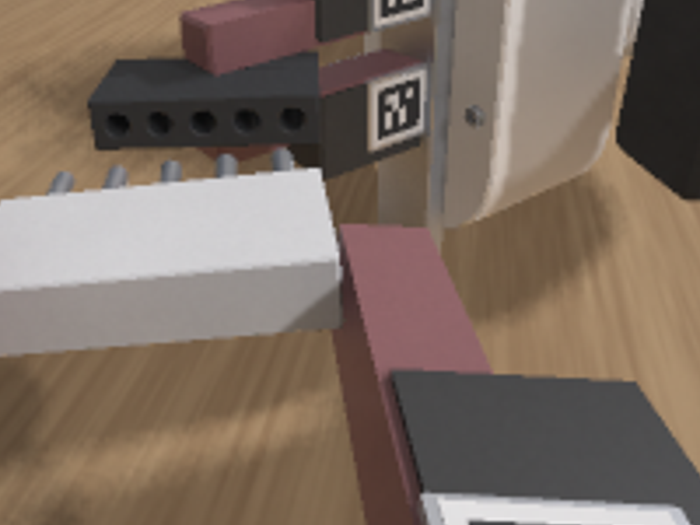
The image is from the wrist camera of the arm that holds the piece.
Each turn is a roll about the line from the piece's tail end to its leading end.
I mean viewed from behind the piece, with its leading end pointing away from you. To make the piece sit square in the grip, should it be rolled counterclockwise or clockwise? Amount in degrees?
Clockwise, 9.8 degrees
